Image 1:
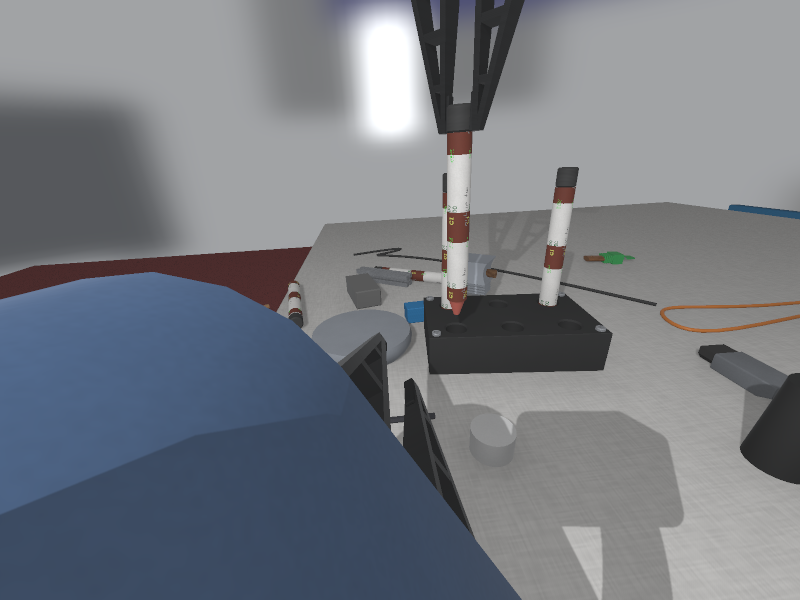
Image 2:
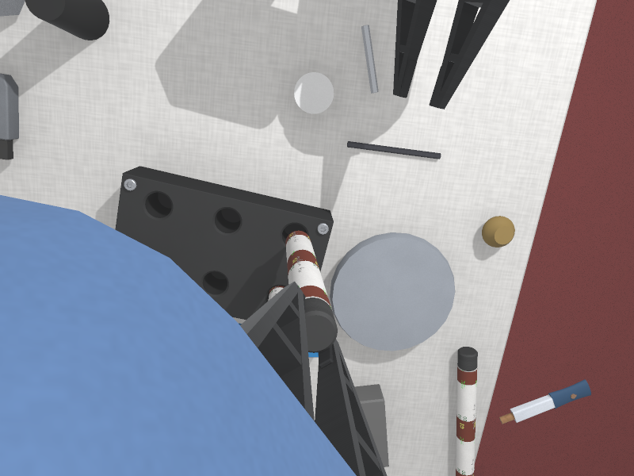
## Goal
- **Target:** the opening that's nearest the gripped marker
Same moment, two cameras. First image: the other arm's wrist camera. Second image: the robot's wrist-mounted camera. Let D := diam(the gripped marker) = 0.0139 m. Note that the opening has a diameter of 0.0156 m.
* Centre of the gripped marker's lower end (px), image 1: (456, 318)
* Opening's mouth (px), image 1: (456, 327)
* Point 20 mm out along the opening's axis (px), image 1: (457, 303)
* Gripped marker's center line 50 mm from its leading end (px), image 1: (457, 252)
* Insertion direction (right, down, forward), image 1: [0.05, 0.91, 0.41]
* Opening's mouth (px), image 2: (294, 236)
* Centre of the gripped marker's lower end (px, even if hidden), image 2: (296, 236)
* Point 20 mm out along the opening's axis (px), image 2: (294, 246)
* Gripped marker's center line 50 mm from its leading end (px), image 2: (301, 259)
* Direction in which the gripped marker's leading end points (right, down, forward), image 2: [-0.07, -0.23, 0.97]
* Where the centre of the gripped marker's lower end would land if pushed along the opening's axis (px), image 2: (296, 231)
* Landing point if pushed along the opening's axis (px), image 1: (456, 329)
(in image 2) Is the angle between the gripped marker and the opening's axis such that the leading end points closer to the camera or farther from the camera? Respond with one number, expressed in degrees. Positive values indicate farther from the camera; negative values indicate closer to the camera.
3
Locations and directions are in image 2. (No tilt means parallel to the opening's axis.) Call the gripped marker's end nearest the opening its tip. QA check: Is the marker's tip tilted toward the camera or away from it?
The tip is tilted 3° away from the camera.
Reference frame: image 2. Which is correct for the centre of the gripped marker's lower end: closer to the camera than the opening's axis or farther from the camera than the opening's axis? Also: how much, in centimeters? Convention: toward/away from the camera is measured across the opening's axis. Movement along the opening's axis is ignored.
Closer, 0.30 cm
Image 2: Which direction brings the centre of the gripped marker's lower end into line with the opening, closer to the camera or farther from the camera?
Farther
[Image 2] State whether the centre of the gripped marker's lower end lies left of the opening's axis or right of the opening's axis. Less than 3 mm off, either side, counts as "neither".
neither
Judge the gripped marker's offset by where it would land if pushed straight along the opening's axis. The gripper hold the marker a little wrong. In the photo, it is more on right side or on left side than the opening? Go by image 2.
Right side
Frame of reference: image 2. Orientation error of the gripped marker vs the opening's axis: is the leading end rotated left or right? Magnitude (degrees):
Left, 2 degrees
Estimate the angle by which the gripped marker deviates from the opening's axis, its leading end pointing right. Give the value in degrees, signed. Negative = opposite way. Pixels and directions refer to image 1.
1
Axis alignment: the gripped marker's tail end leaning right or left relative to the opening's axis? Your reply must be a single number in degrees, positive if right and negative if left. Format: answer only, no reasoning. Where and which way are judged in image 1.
-1
